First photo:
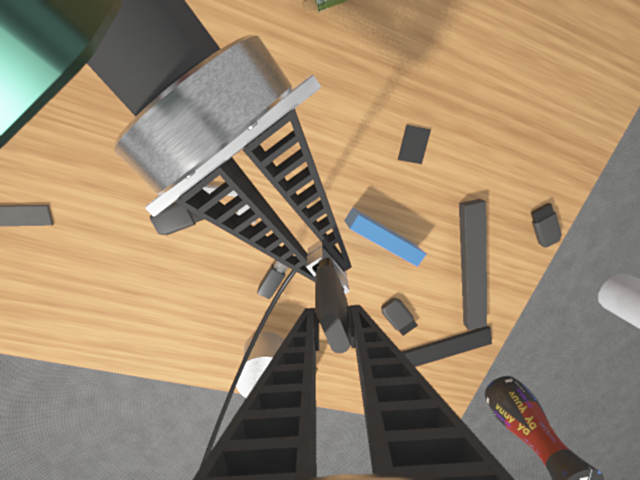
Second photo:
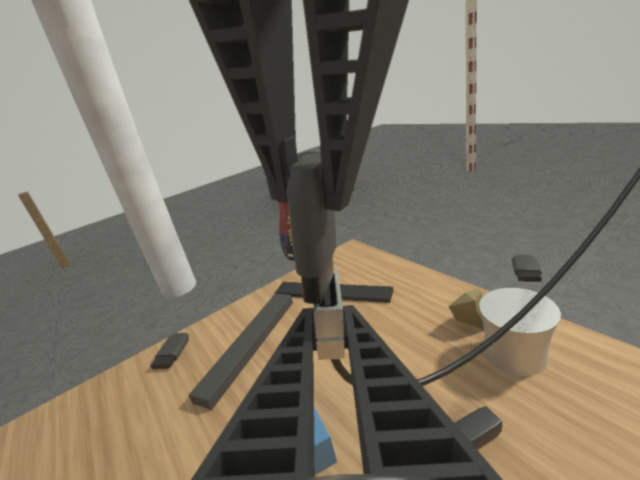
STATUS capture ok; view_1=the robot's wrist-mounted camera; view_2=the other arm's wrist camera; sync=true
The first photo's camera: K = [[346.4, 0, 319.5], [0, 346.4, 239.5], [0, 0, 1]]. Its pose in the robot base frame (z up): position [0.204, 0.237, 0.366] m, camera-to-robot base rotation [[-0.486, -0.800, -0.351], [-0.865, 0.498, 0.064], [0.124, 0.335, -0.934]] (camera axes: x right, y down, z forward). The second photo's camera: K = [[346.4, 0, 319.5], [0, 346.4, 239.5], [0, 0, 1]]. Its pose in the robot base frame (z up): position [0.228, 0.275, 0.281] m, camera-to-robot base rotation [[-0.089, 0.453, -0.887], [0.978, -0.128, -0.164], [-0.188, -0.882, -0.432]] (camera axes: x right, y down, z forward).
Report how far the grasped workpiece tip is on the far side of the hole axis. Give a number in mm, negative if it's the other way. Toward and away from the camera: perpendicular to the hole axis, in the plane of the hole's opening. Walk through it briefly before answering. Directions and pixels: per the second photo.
The second photo: leading end at (319, 286), hole at (326, 288)
The first photo: leading end at (330, 276), hole at (328, 279)
Let g be the gap along the axis, d the offset away from the second photo's camera, and s the offset to the right in the second photo
s ≈ -2.5 mm
In the second photo it looks 1.0 mm out along the axis: 0.82 g + 0.58 d + 0.01 s = 1.0
In the first photo it looks 1.2 mm across the axis (right is positive): 0.54 d - 0.84 s = 1.2
Solving: g = 2.4 mm, d = -1.7 mm
Final answer: -1.7
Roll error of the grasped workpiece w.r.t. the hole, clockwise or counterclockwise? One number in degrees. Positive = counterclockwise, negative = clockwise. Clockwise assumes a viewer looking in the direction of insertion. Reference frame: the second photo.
-16
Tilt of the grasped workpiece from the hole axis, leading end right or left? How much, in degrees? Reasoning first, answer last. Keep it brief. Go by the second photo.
Leading end at (319, 286)
30 mm back along its center line: (313, 207)
If it were straight, that would be at (313, 207)
The difference has a component of 0.0 px right
At about 3.19 px/mm, that's 0.0 / 3.19 = 0.0 mm
Its back end leans asin(0.0 / 30) = 0° that way
Final answer: 0°
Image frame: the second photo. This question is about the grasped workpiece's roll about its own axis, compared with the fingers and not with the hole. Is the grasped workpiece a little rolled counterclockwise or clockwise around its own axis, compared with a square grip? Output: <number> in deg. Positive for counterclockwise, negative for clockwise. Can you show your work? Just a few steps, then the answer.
Across its leading end, its midline runs from (310, 285) to (328, 286)
Square in the fingers, that would run from (311, 283) to (327, 288)
So it's rolled about 16° counterclockwise
Final answer: 16
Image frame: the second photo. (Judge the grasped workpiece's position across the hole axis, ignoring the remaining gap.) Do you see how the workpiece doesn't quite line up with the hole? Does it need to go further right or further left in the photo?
It needs to go further right.
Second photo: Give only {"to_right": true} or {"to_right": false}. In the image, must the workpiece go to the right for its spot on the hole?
{"to_right": true}
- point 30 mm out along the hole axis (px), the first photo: (330, 314)
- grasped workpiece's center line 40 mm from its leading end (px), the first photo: (334, 326)
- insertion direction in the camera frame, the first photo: [-0.01, -0.39, 0.92]
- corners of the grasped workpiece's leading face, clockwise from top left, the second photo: (318, 269), (334, 270), (321, 305), (302, 303)
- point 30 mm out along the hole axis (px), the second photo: (321, 211)
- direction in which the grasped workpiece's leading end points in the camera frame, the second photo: [0.06, 0.89, 0.46]
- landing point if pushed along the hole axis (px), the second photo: (319, 291)
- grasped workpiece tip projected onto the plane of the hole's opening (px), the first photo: (330, 274)
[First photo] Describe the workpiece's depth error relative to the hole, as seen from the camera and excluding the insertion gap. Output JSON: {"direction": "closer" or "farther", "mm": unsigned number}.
{"direction": "closer", "mm": 2.9}
